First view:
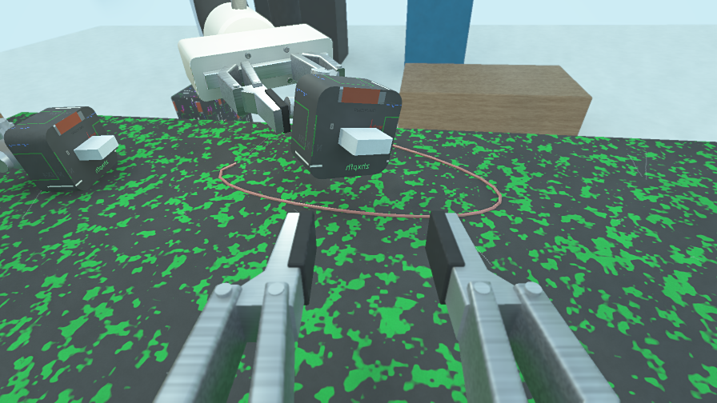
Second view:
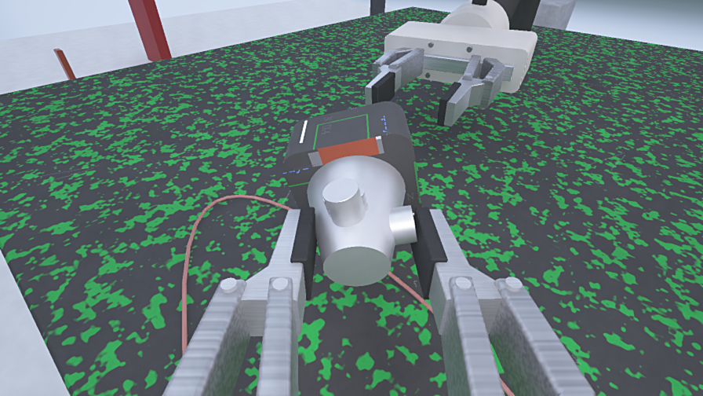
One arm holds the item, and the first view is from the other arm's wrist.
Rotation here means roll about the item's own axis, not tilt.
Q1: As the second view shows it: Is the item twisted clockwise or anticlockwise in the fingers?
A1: Anticlockwise
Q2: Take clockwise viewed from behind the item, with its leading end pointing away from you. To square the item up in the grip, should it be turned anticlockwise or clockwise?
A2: Clockwise
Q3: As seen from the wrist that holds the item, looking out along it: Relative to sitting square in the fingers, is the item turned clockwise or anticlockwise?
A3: Anticlockwise
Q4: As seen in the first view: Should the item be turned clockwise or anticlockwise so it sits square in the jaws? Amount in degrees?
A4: Anticlockwise, 14°
